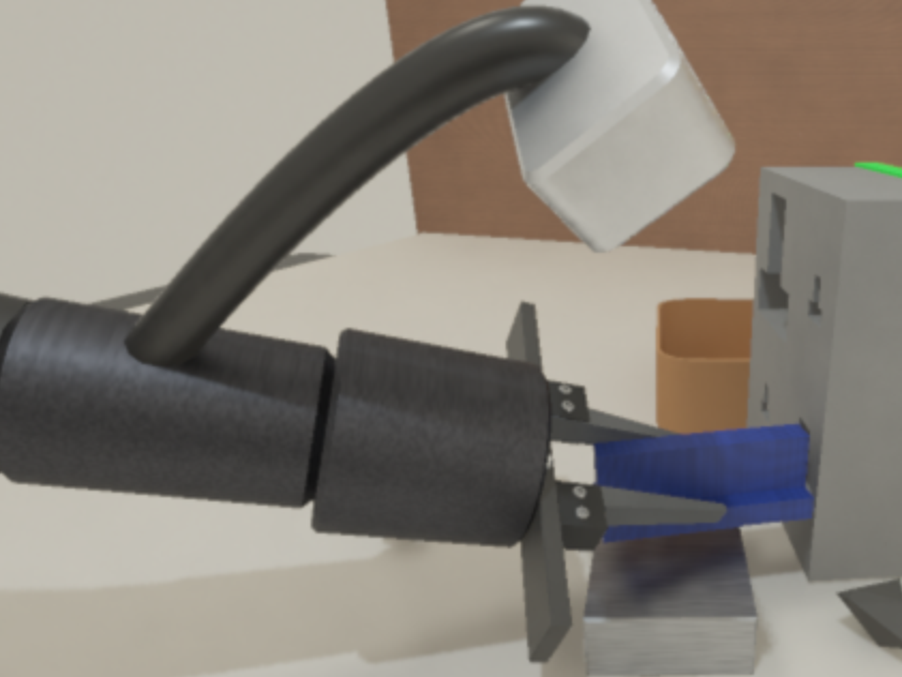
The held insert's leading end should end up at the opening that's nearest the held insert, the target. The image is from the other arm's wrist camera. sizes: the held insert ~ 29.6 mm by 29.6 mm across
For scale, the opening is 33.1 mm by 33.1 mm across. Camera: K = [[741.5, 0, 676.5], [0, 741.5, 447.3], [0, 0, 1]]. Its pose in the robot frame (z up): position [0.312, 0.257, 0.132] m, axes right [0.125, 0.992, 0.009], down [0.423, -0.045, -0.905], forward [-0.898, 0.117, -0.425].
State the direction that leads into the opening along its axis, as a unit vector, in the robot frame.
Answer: [0.02, 1.00, 0.00]
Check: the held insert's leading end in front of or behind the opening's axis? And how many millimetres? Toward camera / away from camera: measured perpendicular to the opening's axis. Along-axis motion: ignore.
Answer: Can't tell exactly from this view: probably between 23.0 mm in front and 9.0 mm in front. I'd look again from closer, or from another side.
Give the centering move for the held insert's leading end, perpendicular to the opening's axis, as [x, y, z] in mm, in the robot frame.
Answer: [-11.5, 0.2, -4.4]
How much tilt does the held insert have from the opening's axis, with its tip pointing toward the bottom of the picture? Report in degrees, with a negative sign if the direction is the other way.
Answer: -3
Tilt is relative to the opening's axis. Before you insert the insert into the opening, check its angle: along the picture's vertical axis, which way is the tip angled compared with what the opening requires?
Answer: Up
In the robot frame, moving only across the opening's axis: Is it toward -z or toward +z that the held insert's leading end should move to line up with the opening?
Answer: -z
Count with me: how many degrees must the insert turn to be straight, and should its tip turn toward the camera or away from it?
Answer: 5 degrees, toward the camera.
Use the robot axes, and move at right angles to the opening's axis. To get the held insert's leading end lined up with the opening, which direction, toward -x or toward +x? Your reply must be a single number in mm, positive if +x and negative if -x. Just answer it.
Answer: -11.5
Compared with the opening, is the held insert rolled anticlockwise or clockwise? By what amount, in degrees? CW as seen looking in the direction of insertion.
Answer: clockwise, 1°
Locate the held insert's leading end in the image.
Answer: (800, 465)
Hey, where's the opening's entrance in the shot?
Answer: (801, 461)
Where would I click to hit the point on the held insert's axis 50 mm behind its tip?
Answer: (672, 478)
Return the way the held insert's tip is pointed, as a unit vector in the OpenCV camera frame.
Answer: [0.98, -0.09, 0.19]
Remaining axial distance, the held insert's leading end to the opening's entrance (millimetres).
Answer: 3.8 mm
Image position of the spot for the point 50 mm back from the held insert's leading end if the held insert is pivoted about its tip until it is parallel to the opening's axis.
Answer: (669, 470)
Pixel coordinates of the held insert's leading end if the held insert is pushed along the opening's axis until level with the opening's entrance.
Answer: (810, 464)
